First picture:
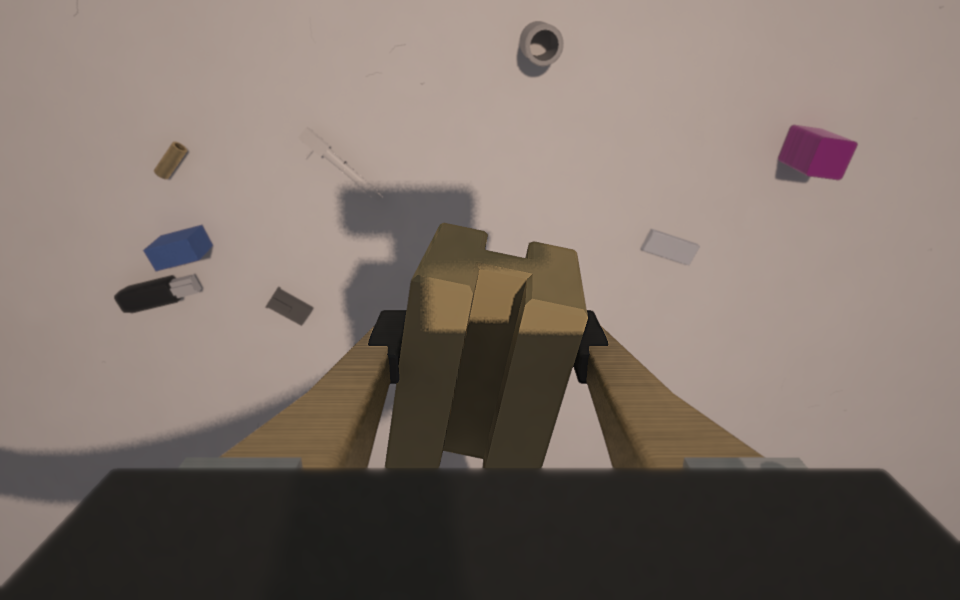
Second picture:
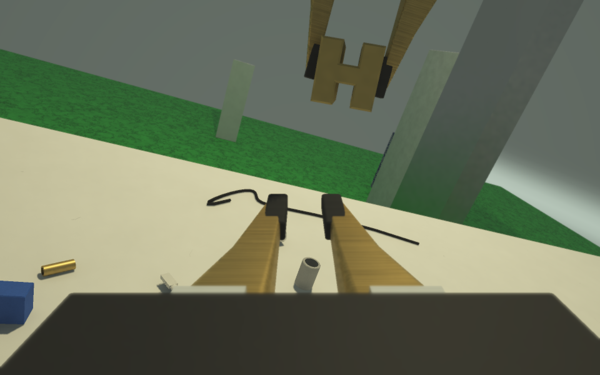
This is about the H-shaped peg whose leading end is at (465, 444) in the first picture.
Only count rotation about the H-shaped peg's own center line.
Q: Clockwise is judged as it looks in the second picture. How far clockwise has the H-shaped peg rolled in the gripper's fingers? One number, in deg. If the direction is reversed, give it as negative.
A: -6
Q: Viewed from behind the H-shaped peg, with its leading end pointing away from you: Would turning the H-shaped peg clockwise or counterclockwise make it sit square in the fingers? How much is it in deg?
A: 6 degrees counterclockwise
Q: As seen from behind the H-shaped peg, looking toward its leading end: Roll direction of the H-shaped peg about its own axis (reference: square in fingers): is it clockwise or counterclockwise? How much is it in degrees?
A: 6 degrees clockwise
